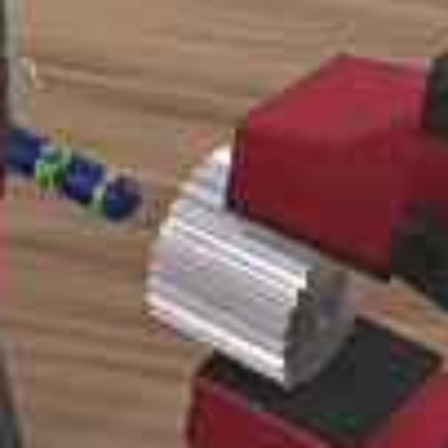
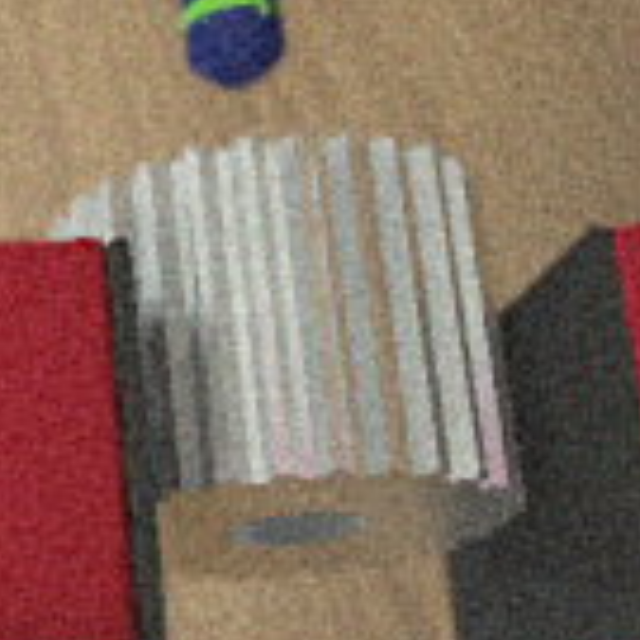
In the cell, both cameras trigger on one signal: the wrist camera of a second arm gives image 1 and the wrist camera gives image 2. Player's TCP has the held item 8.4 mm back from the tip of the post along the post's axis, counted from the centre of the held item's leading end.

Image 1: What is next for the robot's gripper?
It's lined up and straight, so slide it straight on.
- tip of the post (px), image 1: (133, 205)
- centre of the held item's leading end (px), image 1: (201, 233)
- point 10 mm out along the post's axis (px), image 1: (210, 242)
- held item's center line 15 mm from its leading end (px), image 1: (323, 292)
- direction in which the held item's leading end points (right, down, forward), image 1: [-0.74, -0.33, 0.58]
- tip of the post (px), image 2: (238, 77)
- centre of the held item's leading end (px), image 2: (258, 221)
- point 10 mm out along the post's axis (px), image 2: (259, 256)
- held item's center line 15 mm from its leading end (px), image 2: (292, 509)
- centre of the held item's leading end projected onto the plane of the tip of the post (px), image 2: (240, 71)
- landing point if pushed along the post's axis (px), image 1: (137, 202)
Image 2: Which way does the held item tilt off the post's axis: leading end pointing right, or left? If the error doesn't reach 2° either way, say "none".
none
